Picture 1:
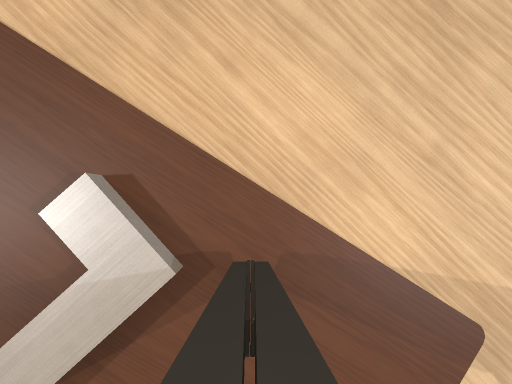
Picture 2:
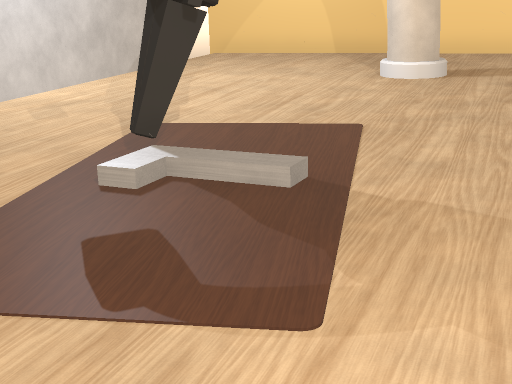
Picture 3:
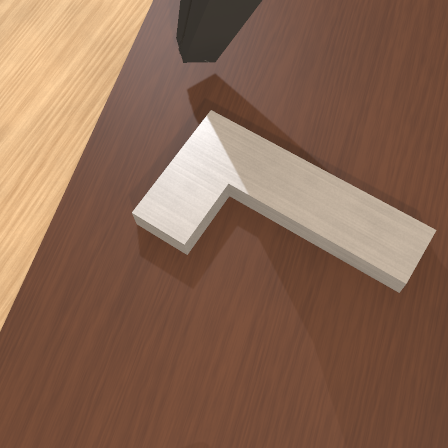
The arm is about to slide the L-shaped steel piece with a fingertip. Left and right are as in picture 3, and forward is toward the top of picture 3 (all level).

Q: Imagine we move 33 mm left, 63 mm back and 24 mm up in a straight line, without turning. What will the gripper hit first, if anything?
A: Nothing
